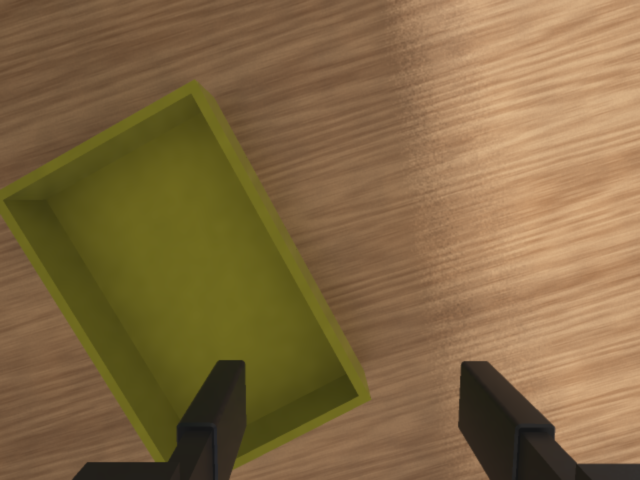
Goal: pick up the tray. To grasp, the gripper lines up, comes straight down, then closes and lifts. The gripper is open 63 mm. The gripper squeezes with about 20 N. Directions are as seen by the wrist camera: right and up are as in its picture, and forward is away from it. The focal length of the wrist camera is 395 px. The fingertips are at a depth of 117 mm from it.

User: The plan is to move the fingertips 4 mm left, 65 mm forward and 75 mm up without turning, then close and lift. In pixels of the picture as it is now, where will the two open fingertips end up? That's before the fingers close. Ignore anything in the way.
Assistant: (263, 176) and (400, 176)

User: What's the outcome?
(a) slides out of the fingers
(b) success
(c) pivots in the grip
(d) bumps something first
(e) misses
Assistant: d

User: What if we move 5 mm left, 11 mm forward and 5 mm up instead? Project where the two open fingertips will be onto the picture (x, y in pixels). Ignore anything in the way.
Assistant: (237, 364) and (430, 365)

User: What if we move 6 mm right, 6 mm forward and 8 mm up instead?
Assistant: (267, 361) and (470, 362)
